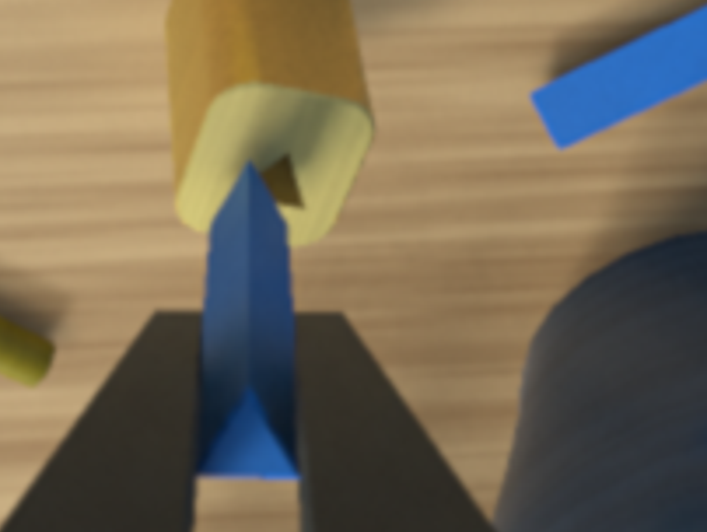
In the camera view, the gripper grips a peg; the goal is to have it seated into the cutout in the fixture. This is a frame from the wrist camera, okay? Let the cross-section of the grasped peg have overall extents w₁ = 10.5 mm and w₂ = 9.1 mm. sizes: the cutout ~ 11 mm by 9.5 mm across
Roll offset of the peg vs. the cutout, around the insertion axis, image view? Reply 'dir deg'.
ccw 16
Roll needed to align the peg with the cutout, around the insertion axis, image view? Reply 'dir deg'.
cw 16
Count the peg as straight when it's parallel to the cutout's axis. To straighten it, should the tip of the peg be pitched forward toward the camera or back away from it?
The tip should be pitched forward toward the camera.
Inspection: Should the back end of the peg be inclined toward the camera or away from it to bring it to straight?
The back end should be inclined 27° away from the camera.
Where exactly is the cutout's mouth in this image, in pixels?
(274, 186)
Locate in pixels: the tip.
(249, 201)
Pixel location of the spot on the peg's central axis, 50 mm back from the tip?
(248, 336)
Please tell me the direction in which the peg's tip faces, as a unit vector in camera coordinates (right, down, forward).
[-0.01, -0.22, 0.98]
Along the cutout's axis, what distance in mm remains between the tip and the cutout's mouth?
2.4 mm
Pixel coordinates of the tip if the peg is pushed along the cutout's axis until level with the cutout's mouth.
(247, 188)
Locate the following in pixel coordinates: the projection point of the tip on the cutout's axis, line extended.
(275, 198)
